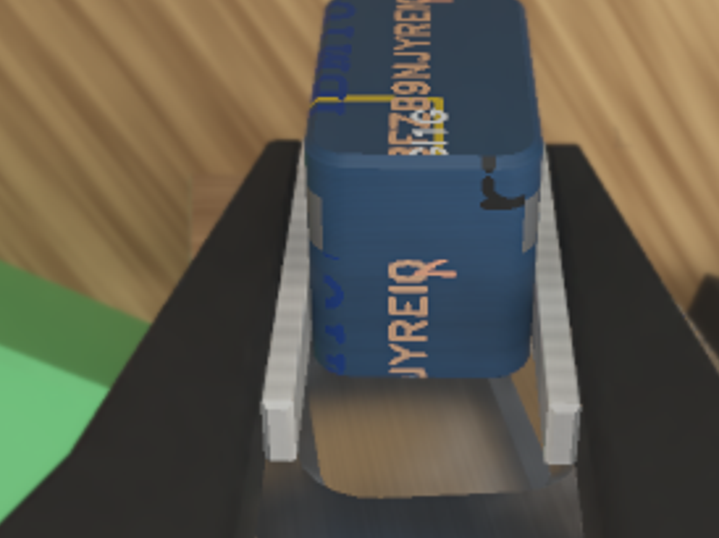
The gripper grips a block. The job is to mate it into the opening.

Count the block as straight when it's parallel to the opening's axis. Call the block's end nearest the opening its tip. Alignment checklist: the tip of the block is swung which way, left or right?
right
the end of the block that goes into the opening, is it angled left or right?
right
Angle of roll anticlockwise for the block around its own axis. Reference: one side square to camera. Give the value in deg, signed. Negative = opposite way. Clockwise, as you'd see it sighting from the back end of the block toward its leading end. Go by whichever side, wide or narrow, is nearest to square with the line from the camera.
0
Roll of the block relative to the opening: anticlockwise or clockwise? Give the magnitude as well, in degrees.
clockwise, 10 degrees
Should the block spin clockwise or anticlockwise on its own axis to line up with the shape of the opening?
anticlockwise
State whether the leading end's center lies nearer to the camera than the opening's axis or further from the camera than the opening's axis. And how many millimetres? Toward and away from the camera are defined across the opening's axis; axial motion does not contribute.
further, 1.2 mm
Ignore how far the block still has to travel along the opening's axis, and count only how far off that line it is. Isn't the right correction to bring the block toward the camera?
Yes
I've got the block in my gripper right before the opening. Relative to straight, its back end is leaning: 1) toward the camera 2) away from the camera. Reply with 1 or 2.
1
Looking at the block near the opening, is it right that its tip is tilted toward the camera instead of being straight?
No
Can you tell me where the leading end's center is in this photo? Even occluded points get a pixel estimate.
(422, 270)
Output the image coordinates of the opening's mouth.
(416, 378)
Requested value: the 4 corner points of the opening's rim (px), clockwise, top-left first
(296, 299), (484, 296), (564, 474), (326, 484)
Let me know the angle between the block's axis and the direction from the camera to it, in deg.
51 degrees
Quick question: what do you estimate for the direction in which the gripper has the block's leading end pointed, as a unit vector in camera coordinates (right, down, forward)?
[-0.01, 0.87, 0.50]
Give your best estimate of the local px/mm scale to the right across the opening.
10.7
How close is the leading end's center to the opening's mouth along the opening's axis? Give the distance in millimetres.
10.5 mm
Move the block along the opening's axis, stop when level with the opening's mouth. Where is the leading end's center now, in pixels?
(414, 371)
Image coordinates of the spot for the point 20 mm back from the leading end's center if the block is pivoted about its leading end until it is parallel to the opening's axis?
(438, 63)
